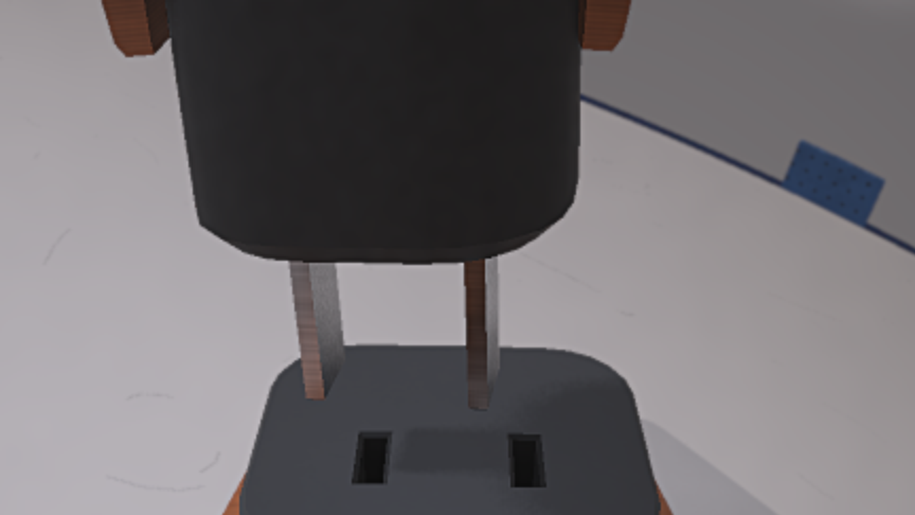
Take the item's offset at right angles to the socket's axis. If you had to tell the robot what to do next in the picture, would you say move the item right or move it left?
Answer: I'd say move it right.
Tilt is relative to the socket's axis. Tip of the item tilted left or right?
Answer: Right
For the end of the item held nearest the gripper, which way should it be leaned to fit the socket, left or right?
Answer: right
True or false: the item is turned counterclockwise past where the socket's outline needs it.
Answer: False
